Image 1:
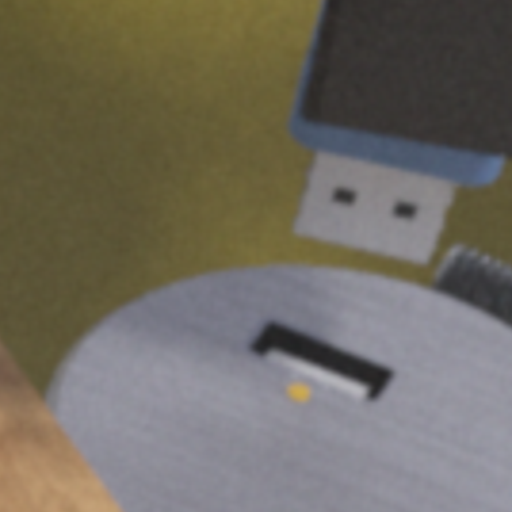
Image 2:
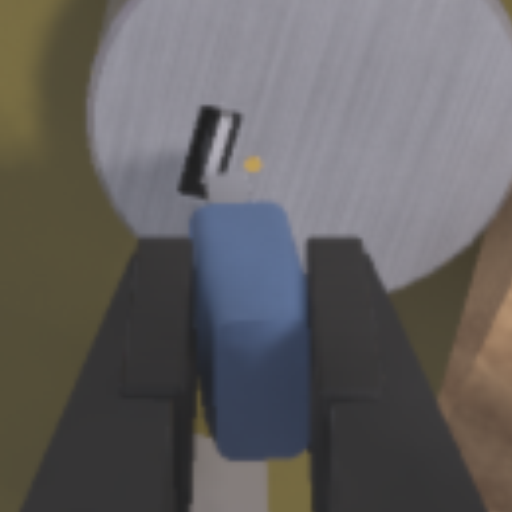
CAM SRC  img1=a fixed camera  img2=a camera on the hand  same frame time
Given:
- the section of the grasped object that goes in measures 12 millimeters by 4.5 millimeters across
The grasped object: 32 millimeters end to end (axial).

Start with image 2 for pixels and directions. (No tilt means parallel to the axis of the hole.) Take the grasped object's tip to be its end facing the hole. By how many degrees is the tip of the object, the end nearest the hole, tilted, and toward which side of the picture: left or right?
6° to the left

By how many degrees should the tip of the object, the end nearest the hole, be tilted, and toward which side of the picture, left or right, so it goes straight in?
6° to the right

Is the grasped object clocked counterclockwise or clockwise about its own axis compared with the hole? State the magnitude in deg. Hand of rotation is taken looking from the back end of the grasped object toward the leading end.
15 deg counterclockwise

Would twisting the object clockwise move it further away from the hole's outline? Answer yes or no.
No

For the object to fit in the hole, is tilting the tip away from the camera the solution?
No

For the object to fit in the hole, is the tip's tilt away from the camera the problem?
Yes
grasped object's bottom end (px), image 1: (363,232)
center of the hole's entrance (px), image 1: (322,361)
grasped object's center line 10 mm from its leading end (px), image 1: (390,148)
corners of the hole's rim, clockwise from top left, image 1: (269,319), (398,371), (375,403), (246,351)
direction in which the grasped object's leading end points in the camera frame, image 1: [-0.04, 0.57, 0.82]
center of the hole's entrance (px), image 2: (209,153)
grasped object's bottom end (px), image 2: (226,220)
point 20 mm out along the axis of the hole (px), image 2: (206,239)
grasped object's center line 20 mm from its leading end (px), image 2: (247,319)
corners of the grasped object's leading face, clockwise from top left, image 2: (205,173), (246,171), (247,266), (207,268)
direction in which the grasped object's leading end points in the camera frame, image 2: [0.00, -0.41, 0.91]
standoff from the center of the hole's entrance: 16.7 mm
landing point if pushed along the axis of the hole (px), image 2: (227,150)
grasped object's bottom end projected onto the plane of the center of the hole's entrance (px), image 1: (323,377)

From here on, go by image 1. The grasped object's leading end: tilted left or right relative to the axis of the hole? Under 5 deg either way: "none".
none
